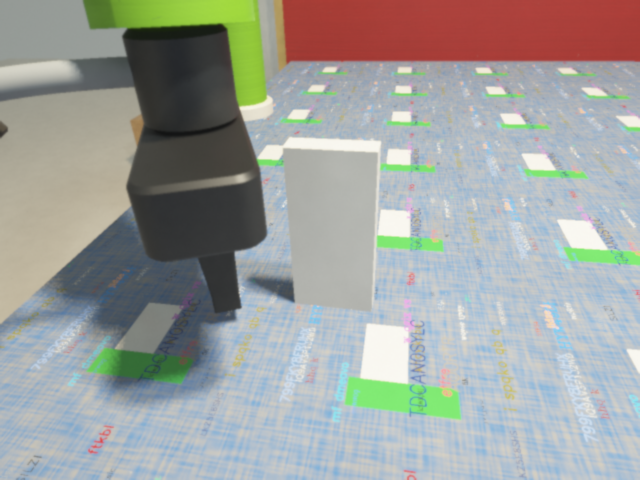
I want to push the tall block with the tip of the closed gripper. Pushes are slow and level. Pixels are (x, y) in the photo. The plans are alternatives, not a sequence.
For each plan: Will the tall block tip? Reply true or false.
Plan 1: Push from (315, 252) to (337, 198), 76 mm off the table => true
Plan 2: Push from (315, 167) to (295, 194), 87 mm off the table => true
